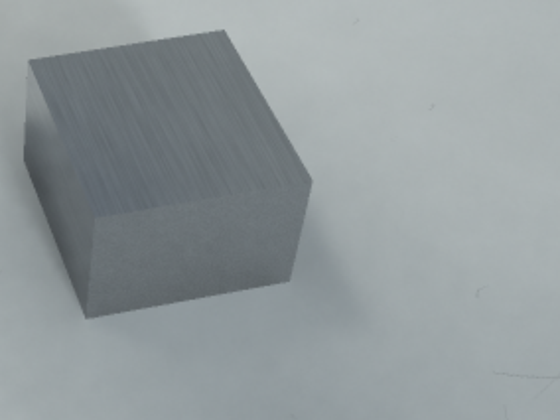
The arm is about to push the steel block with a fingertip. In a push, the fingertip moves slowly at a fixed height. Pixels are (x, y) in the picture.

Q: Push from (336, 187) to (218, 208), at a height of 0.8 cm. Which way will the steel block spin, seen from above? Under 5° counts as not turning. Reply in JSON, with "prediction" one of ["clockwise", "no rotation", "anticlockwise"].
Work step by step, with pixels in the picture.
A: In the picture, it goes mostly left.
The center of mass is at (157, 169). Projected to the push's height, it's at (153, 198).
The push's line passes below the center of mass.
Pushing left, below the center of mass, turns it clockwise.
Answer: {"prediction": "clockwise"}
